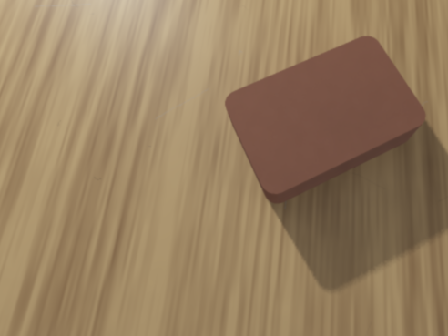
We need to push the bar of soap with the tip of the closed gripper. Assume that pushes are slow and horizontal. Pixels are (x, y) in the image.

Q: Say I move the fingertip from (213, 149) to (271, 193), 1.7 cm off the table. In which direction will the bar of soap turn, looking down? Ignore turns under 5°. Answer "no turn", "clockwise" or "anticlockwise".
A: anticlockwise

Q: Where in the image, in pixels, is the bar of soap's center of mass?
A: (322, 118)

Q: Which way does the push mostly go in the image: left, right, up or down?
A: right
